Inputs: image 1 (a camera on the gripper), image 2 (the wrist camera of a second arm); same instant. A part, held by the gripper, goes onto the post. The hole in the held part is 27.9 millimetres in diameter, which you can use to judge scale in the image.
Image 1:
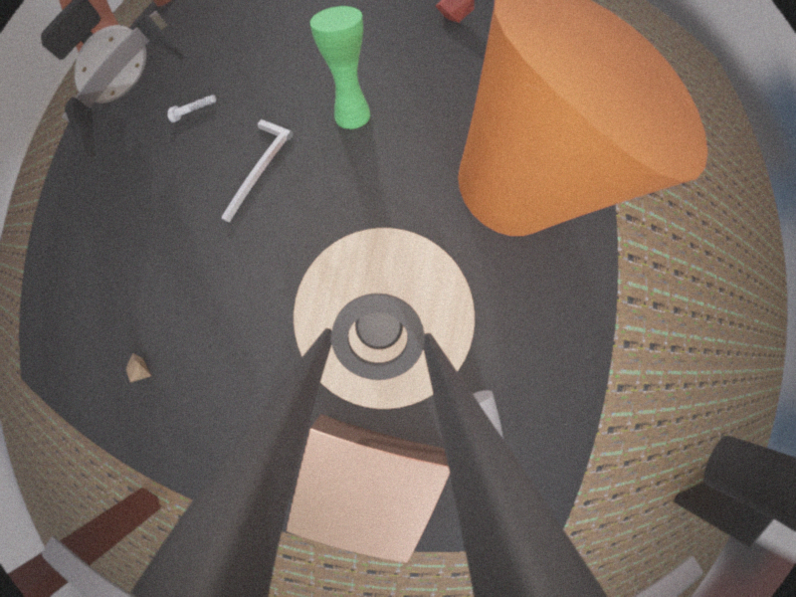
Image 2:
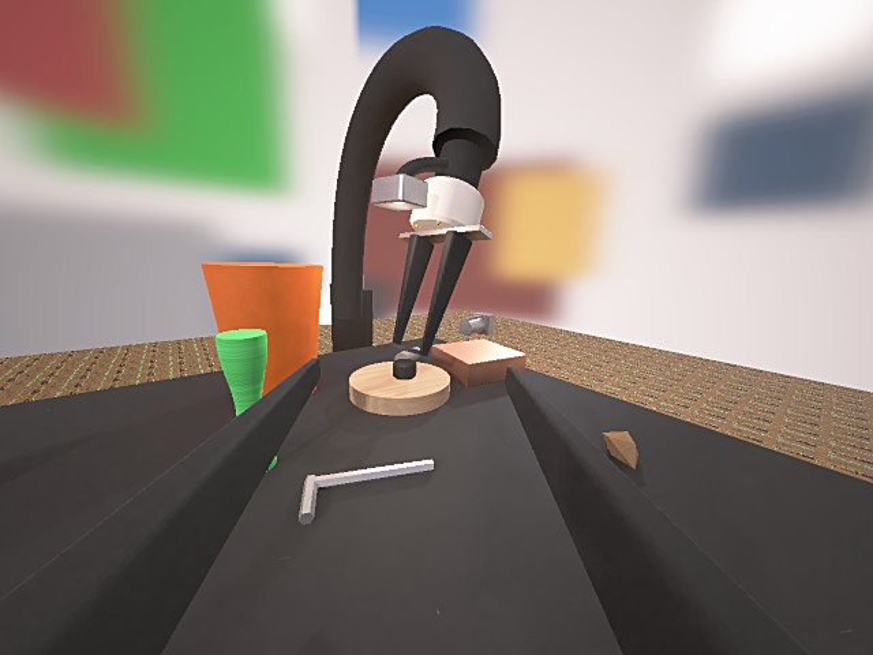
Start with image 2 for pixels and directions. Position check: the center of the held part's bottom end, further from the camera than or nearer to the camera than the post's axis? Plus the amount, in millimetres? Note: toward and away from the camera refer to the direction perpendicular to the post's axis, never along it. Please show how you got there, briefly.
Leading end at [408, 351], post at [404, 361]
Gap along the axis ≈ 10.3 mm
Pushed straight on, it lands at [408, 360]
Its miss has a component of 1.0 px further from the camera
Scale that way ≈ 0.3 px/mm
Offset = 1.0 / 0.3 = 3.3 mm
=> Further, 3.3 mm
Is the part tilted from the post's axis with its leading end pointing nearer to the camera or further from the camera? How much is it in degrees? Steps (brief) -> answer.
If it were straight, the part would be seen about 73° from end-on
It's seen about 89° from end-on
Its tail end leans 89 - 73 = 16° further from the camera, so its leading end points nearer to the camera
=> Nearer, 16 deg
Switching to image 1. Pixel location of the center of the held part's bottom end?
[377, 336]
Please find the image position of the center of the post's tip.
[378, 325]
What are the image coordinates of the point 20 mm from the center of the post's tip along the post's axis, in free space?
[377, 327]
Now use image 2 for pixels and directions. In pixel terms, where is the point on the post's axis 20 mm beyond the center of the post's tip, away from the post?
[404, 343]
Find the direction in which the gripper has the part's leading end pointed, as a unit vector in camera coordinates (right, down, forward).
[-0.27, 0.96, -0.07]
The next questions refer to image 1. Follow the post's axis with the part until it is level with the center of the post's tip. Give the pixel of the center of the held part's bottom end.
[378, 335]
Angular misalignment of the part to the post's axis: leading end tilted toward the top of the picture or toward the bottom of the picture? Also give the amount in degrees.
Up, 21 deg
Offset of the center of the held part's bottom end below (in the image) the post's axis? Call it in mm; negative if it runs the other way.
+5.0
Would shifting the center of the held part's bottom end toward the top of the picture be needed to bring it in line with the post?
Yes
